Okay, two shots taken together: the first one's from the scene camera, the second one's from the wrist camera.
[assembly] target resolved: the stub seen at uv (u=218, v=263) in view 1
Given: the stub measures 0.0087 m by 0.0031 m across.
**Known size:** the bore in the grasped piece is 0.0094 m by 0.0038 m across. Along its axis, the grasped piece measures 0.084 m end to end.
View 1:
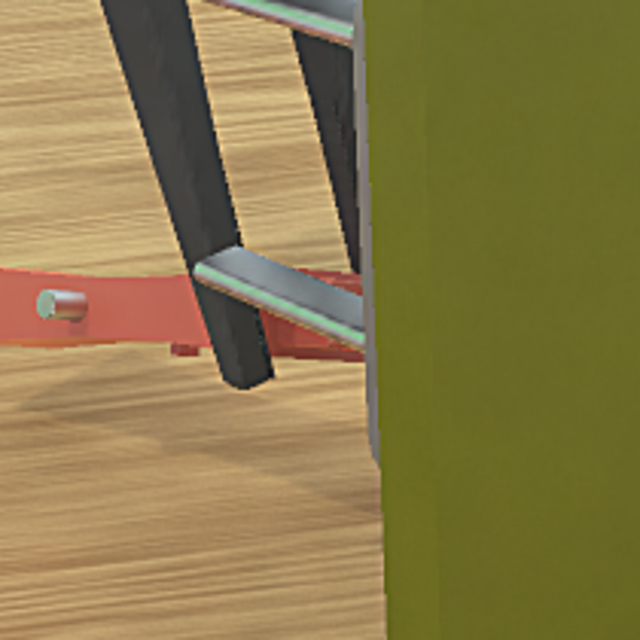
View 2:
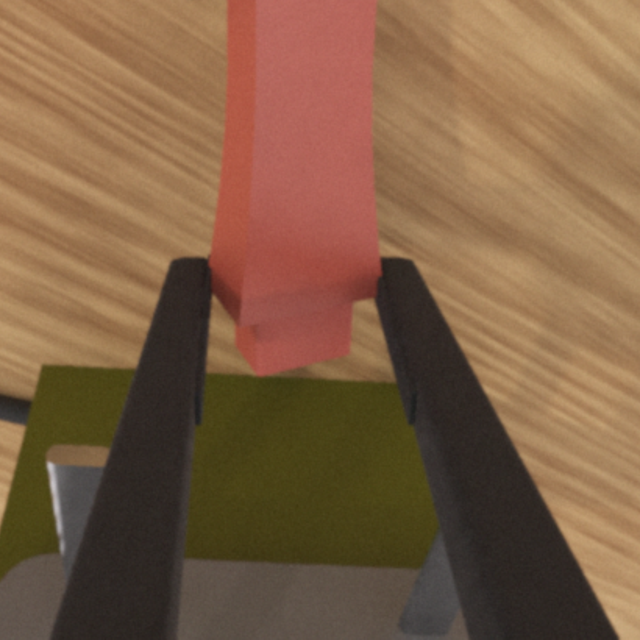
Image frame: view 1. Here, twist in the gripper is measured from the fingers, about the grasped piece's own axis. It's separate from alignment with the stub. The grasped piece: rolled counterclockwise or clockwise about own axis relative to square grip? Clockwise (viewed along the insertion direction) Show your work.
Across its leading end, its midline runs from (367,350) to (370,282)
Square in the fingers, that would run from (376,348) to (360,284)
So it's rolled about 23° counterclockwise
Answer: counterclockwise

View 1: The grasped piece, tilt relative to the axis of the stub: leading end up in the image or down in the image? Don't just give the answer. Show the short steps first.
Leading end at (368,316)
50 mm back along its center line: (138,310)
If it were straight, that would be at (141,221)
The difference has a component of 83.2 px down in the image
At about 6.41 px/mm, that's 83.2 / 6.41 = 13.0 mm
Its rear end leans asin(13.0 / 50) = 15° that way, so its leading end points up in the image
Answer: up

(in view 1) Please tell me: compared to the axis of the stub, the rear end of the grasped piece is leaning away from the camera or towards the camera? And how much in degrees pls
away, 6 degrees

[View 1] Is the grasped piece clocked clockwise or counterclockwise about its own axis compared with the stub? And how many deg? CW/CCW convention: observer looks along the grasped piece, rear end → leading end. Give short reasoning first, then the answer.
Across its leading end, its midline runs from (367,350) to (370,282)
Matched to the stub, that would run from (376,348) to (360,284)
So it's rolled about 23° counterclockwise
Answer: counterclockwise, 23 degrees

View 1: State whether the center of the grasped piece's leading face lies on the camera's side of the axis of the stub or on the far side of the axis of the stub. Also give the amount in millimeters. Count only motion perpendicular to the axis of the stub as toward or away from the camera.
far side, 34.2 mm

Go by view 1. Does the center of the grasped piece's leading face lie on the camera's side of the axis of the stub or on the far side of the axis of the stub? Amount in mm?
far side, 34.2 mm
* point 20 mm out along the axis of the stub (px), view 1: (122,222)
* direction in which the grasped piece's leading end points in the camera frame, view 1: [0.64, -0.04, -0.77]
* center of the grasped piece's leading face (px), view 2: (292,349)
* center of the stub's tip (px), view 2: (79,455)
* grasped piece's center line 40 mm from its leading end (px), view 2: (298,89)
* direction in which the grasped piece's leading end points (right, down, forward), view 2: [0.00, 0.91, 0.42]
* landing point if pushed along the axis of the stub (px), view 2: (290,358)
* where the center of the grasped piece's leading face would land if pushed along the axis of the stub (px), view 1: (378,320)

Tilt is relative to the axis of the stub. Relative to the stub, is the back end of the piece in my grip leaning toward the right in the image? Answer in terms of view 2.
No

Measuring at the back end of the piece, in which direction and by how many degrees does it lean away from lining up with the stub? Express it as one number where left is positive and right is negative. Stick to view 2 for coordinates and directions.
+4°
